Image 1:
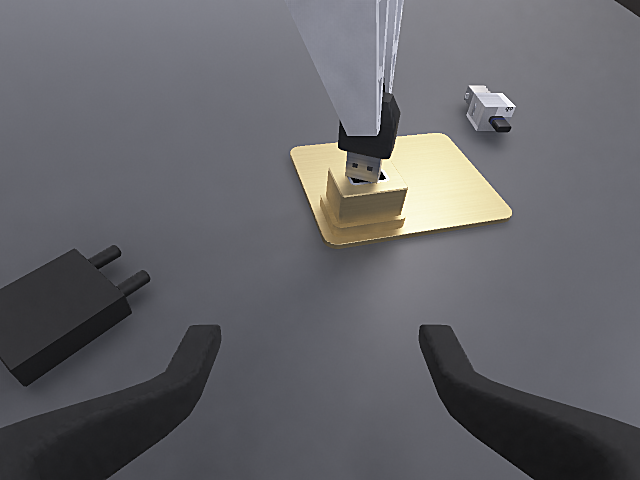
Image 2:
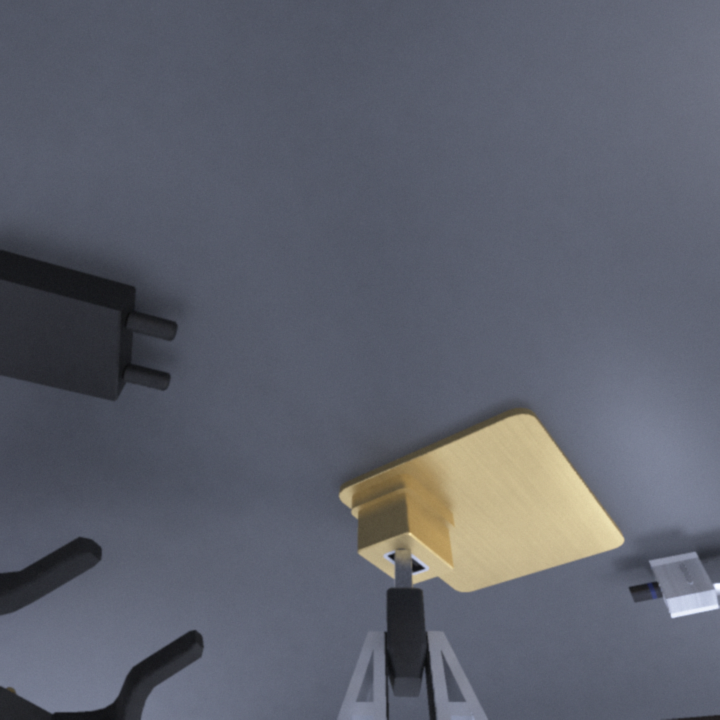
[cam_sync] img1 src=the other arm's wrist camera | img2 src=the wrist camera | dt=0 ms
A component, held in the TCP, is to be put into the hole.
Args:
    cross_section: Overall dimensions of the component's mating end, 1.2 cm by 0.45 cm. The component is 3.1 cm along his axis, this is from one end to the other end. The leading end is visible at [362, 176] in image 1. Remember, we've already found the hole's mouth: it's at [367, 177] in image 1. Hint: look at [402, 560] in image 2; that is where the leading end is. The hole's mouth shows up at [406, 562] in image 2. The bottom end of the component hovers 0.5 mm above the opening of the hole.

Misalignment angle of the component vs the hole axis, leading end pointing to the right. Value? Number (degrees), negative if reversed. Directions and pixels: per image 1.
2

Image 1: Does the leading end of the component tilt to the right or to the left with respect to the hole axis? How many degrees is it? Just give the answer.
right, 2°

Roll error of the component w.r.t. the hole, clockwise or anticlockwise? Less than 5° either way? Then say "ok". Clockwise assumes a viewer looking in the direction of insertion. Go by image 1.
clockwise

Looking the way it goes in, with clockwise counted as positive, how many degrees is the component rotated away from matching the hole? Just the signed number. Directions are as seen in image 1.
+34

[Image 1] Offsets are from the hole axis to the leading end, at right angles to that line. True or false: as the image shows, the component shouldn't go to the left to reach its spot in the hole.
True

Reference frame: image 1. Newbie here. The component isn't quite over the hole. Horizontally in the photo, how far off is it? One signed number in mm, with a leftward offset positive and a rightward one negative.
+2.0 mm

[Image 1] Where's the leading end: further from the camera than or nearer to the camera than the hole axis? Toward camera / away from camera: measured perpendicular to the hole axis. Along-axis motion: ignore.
nearer
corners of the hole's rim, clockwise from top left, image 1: [349, 174], [381, 170], [386, 179], [353, 183]
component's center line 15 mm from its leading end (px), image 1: [366, 140]
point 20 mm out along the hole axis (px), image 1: [376, 128]
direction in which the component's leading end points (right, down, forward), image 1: [-0.03, 0.70, 0.72]
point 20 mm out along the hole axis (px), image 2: [411, 637]
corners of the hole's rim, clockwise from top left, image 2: [386, 555], [402, 549], [426, 568], [411, 573]
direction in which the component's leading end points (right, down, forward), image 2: [0.03, -0.61, 0.79]
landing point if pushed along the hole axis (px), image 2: [402, 558]
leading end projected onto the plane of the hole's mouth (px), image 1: [362, 177]

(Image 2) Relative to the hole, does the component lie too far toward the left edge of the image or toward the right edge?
It lies too far toward the left edge.

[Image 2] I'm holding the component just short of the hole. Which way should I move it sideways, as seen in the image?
Right.
